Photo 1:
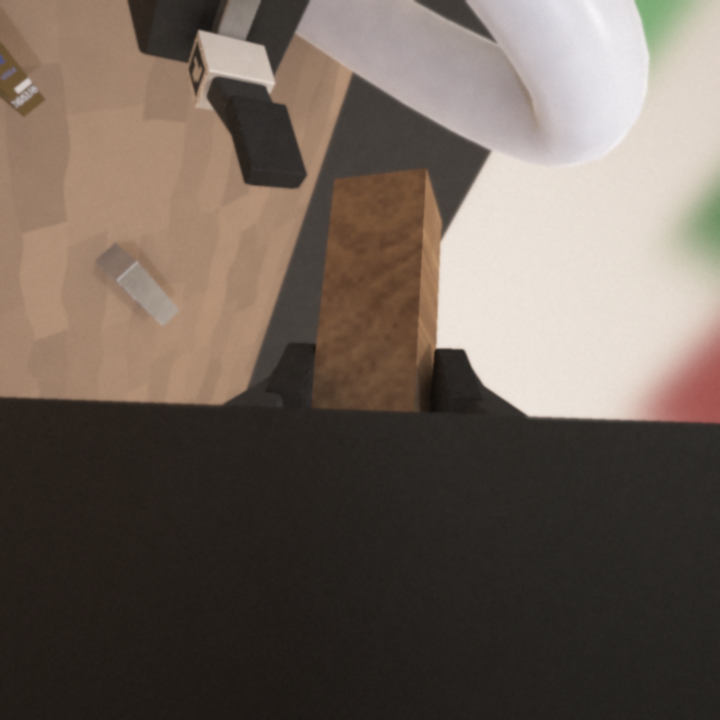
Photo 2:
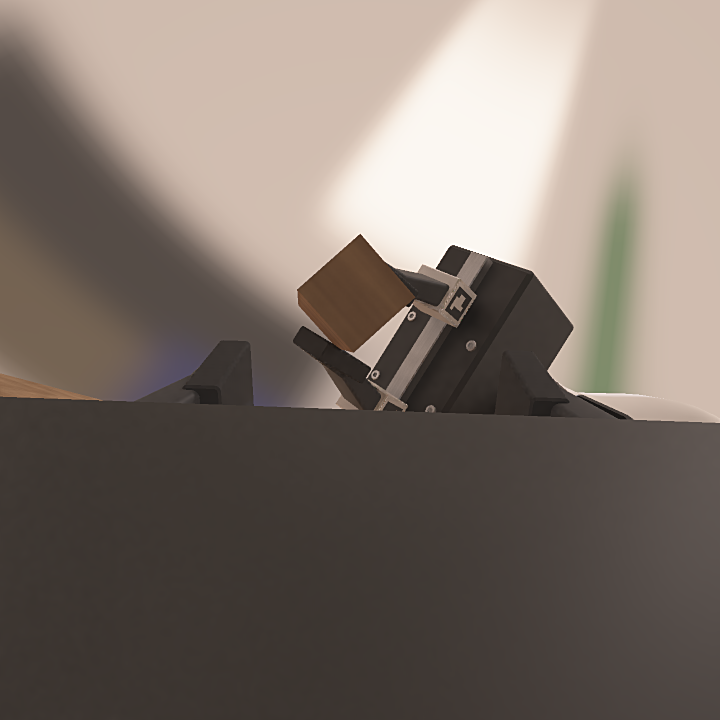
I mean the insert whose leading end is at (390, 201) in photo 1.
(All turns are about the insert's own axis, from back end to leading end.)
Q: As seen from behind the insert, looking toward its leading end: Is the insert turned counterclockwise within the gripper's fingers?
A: Yes
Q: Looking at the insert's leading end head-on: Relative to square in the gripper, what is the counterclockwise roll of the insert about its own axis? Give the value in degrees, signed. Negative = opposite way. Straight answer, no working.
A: -16
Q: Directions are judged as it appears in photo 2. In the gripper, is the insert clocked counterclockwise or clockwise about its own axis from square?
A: Clockwise
